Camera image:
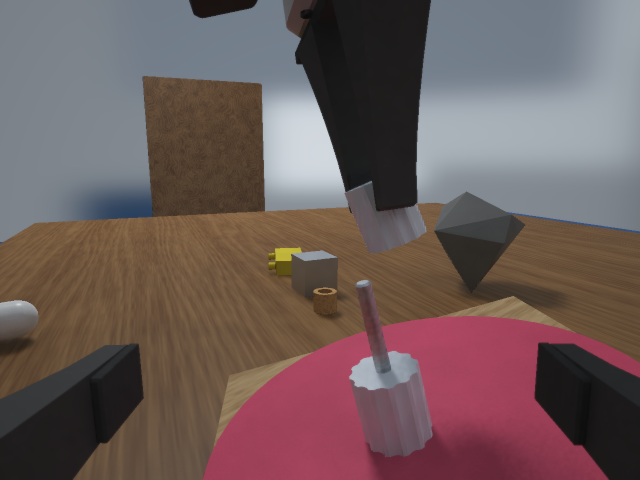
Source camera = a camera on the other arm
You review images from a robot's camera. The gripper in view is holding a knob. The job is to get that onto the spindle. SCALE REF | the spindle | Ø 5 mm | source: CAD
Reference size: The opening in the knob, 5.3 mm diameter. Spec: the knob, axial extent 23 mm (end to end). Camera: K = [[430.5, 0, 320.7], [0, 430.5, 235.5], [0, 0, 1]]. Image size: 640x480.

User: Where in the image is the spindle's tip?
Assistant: (362, 282)
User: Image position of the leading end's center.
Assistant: (397, 240)
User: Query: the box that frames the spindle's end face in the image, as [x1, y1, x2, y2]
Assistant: [356, 280, 368, 284]
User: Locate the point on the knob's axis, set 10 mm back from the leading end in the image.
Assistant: (387, 215)
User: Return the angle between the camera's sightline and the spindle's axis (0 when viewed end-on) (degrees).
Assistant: 71.4
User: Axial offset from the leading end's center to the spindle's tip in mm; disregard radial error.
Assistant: 3.3 mm
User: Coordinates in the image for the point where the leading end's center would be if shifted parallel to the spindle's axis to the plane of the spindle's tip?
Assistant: (399, 249)
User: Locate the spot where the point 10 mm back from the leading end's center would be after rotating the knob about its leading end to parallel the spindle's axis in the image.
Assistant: (391, 214)
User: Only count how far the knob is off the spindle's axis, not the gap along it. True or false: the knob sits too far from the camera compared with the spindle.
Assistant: True
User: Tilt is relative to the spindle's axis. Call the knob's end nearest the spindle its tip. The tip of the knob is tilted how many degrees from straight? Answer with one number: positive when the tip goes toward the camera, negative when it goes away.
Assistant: +4.4°
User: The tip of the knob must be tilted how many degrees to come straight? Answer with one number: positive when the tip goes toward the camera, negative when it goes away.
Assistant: -4.4°
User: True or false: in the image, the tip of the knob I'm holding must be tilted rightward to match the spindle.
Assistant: False
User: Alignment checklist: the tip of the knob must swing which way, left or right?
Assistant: left
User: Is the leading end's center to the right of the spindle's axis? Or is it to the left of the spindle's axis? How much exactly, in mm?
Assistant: 14.2 mm right
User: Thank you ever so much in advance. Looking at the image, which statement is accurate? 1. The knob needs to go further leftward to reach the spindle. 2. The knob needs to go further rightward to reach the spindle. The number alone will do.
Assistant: 1
